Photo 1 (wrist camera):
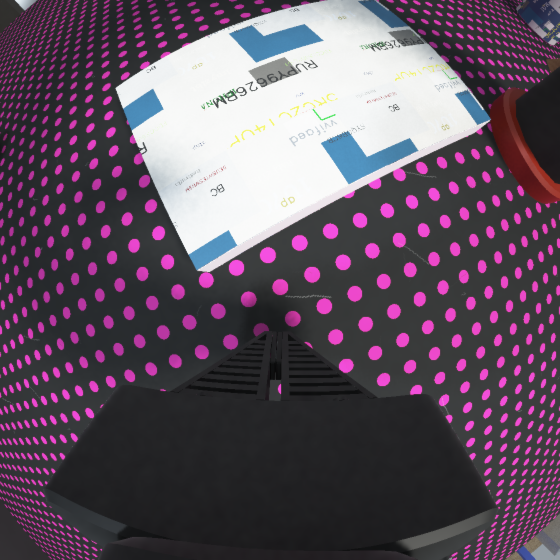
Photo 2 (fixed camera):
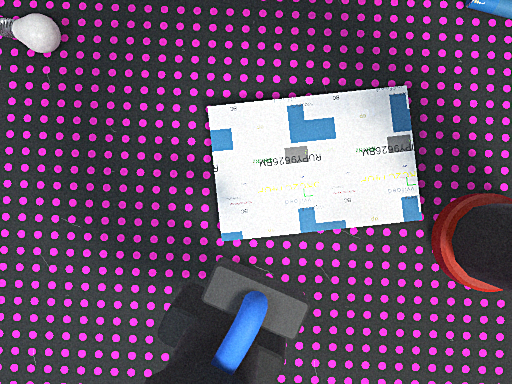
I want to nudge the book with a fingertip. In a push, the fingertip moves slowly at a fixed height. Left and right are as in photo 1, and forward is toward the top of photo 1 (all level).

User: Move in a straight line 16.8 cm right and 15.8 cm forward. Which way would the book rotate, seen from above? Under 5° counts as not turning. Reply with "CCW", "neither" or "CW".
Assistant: neither

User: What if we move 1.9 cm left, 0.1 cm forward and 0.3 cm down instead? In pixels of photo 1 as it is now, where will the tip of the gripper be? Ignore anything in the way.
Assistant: (236, 335)

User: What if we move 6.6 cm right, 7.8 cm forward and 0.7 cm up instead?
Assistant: (417, 170)

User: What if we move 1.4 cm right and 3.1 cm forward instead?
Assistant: (309, 270)

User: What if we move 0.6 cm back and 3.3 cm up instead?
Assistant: (275, 380)
